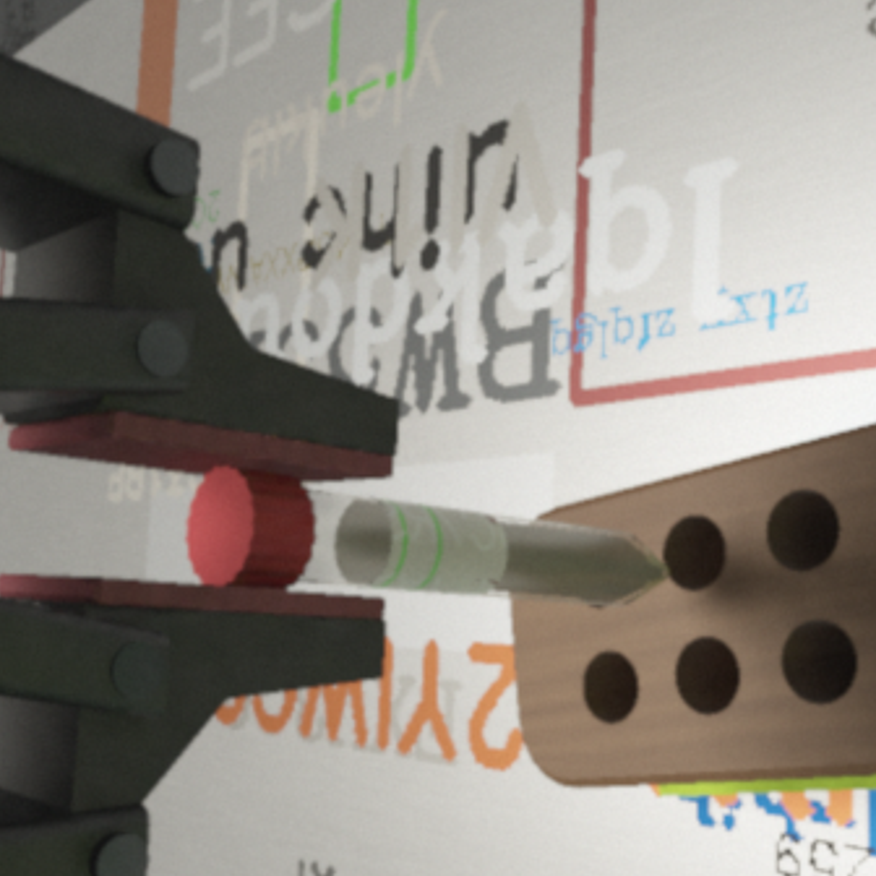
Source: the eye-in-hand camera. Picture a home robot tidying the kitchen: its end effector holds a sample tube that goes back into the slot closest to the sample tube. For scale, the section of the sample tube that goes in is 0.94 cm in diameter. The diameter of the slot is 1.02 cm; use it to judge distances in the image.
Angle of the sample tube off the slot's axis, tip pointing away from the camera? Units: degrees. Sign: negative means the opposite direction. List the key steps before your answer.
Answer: If it were straight, the sample tube would be seen about 38° from end-on
It's seen about 38° from end-on
Its tail end leans 38 - 38 = 0°
Answer: 0

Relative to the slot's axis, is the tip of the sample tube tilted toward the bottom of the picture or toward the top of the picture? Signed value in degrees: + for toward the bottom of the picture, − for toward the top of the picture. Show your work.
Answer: Tip at (661, 573)
50 mm back along its center line: (360, 541)
If it were straight, that would be at (360, 541)
The difference has a component of 0.0 px toward the bottom of the picture
At about 9.69 px/mm, that's 0.0 / 9.69 = 0.0 mm
Its tail end leans asin(0.0 / 50) = 0° that way
Answer: 0
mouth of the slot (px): (693, 552)
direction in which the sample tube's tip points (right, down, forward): [0.76, 0.10, 0.65]
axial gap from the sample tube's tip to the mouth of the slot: 5.6 mm
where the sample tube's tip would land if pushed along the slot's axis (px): (687, 576)
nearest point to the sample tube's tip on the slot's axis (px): (667, 549)
